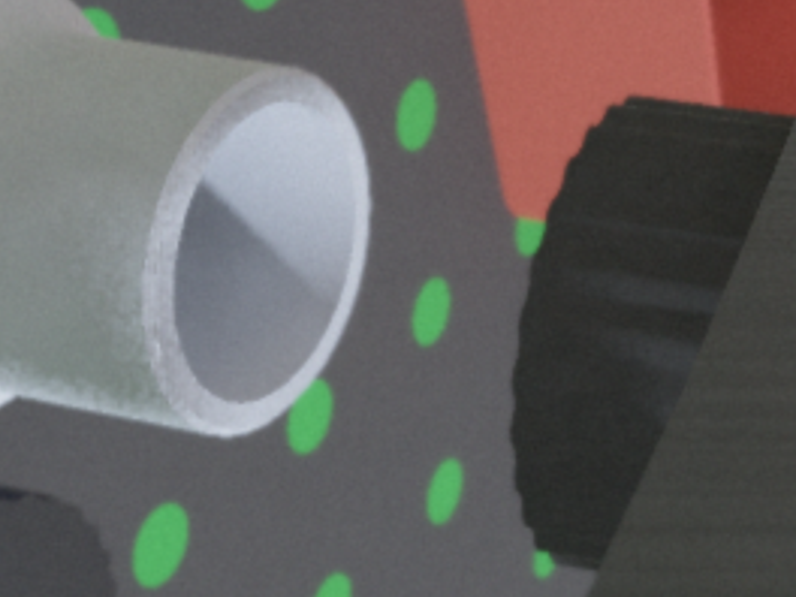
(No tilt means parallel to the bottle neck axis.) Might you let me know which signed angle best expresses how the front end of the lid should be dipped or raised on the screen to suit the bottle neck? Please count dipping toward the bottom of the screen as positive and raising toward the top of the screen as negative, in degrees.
-2°
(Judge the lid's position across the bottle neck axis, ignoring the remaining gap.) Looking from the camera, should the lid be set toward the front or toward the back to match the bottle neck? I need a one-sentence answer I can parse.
It should be set toward the front.
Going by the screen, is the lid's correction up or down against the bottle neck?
The correction is up on the screen.
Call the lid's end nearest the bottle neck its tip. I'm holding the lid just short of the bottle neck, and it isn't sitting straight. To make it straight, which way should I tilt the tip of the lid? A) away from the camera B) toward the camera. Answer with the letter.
A
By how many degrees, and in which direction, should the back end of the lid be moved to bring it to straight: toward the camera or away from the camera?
3°, toward the camera
